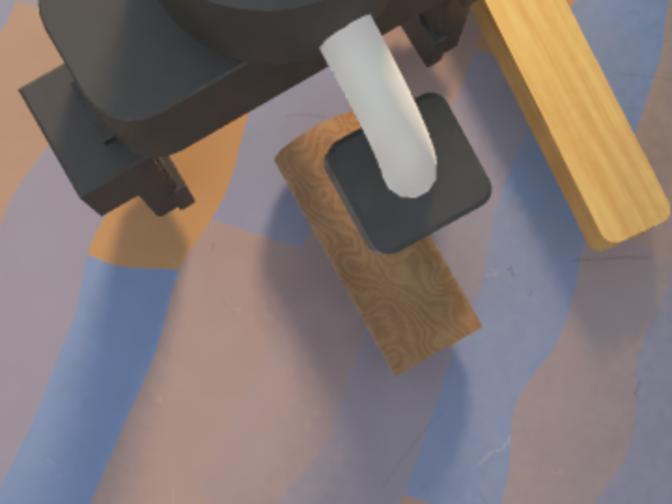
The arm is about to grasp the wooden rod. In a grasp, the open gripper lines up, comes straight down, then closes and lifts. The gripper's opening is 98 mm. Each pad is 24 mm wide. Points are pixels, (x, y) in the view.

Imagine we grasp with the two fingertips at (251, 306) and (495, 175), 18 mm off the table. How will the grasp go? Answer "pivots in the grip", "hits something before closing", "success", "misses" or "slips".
success
